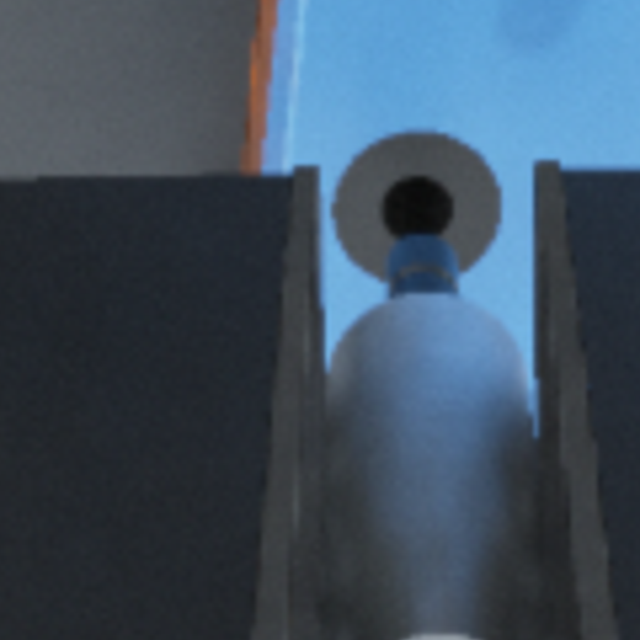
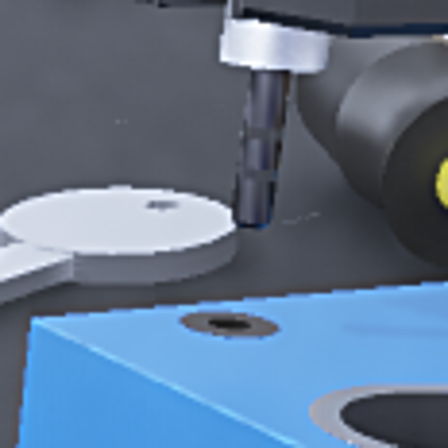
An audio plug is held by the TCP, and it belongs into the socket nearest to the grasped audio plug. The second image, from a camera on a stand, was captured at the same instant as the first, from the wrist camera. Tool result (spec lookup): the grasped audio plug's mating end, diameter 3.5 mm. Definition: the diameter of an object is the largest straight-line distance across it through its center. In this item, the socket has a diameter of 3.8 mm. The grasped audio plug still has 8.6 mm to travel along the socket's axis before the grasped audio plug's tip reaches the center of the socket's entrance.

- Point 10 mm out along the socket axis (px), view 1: [430, 299]
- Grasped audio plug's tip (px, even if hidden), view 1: [421, 262]
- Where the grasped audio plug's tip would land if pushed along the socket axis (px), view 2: [237, 322]
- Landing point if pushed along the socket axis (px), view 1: [410, 187]
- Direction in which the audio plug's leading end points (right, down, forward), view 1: [-0.02, -0.20, 0.98]
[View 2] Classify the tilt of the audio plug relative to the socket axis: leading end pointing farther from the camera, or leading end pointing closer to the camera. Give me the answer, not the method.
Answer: Closer
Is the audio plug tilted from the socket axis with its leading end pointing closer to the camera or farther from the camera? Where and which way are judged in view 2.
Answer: Closer
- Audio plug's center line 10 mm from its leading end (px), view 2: [266, 110]
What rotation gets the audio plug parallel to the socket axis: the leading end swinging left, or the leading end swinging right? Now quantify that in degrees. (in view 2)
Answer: 1° right
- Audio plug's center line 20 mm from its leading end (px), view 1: [429, 448]
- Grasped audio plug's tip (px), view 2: [249, 226]
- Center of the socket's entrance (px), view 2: [229, 324]
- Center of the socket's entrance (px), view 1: [417, 209]
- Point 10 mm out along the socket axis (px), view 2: [243, 212]
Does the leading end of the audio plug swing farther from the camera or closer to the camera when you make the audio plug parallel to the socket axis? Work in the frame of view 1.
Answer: Closer
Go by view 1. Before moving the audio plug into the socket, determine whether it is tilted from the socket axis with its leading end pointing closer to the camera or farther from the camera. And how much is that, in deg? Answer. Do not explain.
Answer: 4° farther
